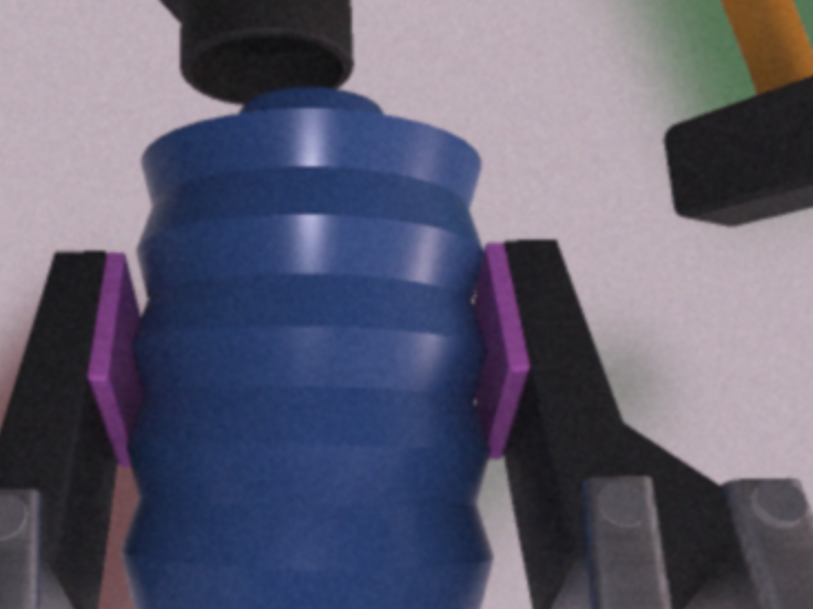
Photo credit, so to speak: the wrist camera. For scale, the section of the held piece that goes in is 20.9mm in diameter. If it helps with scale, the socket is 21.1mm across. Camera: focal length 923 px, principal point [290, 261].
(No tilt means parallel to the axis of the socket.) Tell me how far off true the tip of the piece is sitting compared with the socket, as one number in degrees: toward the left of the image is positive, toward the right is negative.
-2°

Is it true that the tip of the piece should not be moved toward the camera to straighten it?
Yes

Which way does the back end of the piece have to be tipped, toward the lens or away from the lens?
Toward the lens

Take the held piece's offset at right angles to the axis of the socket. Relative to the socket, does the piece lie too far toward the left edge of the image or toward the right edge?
It lies too far toward the right edge.

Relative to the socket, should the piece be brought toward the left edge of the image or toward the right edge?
It should be brought toward the left edge.

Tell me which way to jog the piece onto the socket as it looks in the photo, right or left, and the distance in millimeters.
Left, 6.0 millimeters
